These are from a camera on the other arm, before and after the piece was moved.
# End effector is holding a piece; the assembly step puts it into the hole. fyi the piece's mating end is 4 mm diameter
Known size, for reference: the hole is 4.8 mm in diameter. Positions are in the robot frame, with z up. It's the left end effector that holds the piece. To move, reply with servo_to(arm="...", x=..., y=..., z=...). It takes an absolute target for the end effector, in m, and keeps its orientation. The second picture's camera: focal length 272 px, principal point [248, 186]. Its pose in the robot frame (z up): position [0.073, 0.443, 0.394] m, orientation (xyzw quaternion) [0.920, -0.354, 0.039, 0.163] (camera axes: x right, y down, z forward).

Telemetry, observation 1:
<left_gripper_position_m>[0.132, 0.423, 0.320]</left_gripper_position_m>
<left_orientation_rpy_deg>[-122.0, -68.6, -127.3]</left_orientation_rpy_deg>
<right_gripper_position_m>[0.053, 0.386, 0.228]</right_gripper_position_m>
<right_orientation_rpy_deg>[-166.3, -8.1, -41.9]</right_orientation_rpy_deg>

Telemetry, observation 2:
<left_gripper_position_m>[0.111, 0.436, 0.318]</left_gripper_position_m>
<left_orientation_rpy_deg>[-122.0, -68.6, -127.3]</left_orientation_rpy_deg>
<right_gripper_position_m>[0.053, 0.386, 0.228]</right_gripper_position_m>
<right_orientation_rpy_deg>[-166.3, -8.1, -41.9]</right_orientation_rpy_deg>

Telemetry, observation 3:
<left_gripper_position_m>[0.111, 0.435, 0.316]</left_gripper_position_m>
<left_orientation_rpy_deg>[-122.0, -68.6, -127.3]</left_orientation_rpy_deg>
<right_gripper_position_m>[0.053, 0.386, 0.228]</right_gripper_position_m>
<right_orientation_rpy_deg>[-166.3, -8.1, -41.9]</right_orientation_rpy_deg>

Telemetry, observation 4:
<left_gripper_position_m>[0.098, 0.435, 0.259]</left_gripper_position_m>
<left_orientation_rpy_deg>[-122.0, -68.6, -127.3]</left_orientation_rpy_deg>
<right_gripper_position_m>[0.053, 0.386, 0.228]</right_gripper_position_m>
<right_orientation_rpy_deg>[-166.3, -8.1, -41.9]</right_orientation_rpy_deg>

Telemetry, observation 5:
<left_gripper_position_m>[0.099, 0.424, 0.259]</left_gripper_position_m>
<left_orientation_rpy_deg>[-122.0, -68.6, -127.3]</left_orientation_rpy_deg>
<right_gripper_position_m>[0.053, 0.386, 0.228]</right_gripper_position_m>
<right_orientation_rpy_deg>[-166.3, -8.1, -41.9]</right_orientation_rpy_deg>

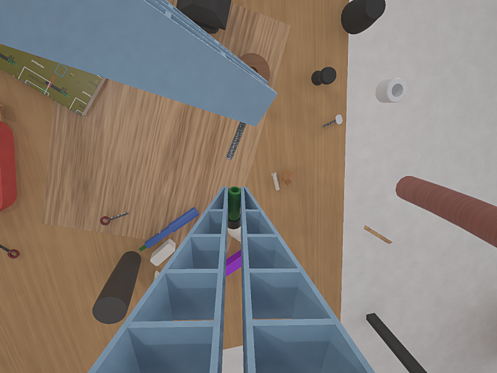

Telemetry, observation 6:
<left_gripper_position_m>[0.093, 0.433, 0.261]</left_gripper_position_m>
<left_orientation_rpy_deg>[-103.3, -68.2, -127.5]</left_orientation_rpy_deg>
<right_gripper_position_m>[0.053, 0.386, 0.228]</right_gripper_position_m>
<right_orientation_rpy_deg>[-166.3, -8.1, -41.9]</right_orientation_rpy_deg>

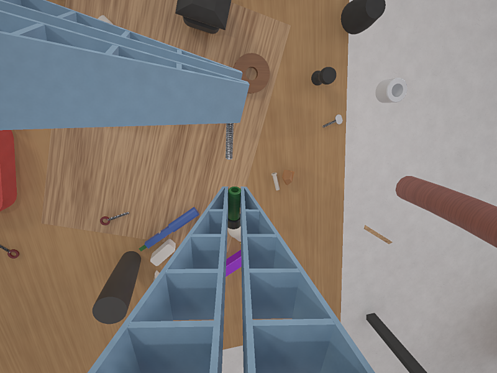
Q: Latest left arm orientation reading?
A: [-103.3, -68.2, -127.5]
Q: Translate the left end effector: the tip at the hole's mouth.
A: servo_to(arm="left", x=0.082, y=0.413, z=0.249)
